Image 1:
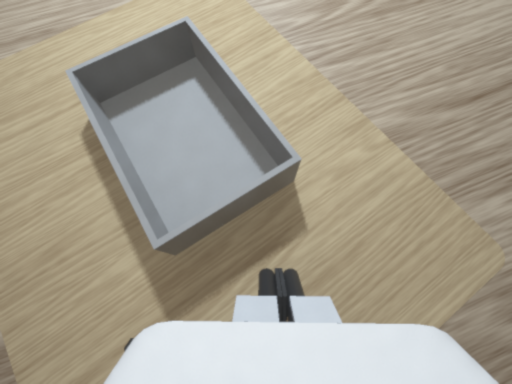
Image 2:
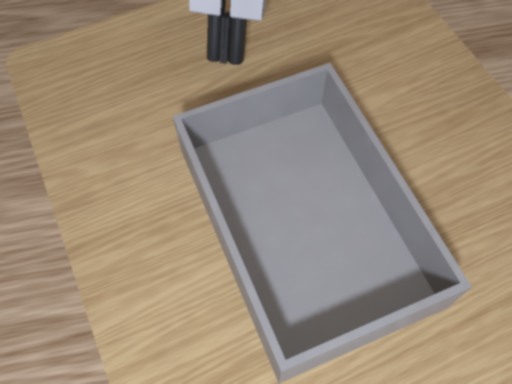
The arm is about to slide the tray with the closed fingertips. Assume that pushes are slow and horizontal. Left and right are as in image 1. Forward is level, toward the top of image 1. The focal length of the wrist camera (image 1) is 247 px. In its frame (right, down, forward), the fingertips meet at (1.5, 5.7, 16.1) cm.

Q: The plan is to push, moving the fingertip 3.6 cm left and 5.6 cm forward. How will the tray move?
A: It slides along with almost no turn.
